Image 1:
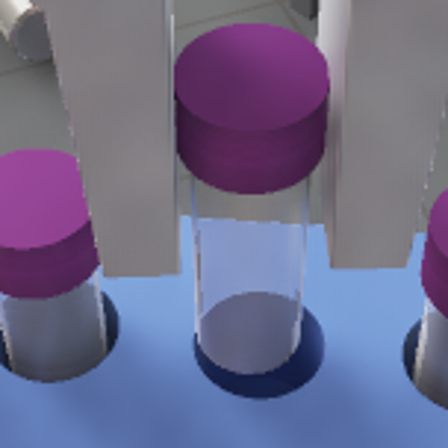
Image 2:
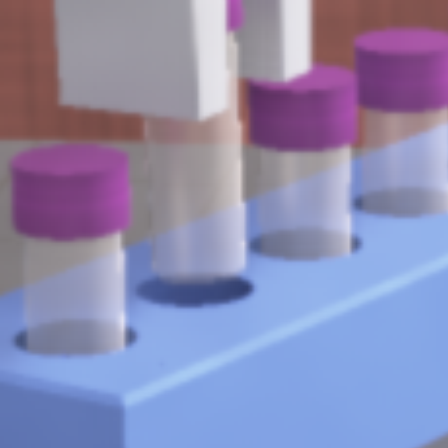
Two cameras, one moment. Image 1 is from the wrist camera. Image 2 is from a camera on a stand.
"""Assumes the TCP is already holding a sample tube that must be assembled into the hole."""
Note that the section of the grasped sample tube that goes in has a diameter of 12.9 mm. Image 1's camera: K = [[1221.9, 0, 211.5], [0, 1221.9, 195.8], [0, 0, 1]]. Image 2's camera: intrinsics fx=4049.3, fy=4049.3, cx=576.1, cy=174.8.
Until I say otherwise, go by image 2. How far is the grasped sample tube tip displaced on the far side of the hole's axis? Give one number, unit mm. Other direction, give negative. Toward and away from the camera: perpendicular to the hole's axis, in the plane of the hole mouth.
1.2
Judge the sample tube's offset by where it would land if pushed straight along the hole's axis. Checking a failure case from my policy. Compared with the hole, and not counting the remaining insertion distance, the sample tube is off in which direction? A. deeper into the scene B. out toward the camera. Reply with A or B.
A
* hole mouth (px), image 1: [259, 343]
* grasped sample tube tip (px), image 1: [248, 334]
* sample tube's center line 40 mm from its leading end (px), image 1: [251, 103]
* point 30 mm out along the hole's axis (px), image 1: [262, 178]
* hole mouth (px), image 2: [194, 289]
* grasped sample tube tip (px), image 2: [199, 273]
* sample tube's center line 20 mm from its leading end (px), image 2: [192, 132]
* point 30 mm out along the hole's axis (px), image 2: [189, 78]
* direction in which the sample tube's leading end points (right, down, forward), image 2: [0.03, 0.97, 0.25]
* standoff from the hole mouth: 2.0 mm
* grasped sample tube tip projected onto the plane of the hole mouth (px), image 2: [199, 286]
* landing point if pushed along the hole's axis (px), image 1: [248, 343]
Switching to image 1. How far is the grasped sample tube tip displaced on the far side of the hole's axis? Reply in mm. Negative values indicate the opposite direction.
-0.1
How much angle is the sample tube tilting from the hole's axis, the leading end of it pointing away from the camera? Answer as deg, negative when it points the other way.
2
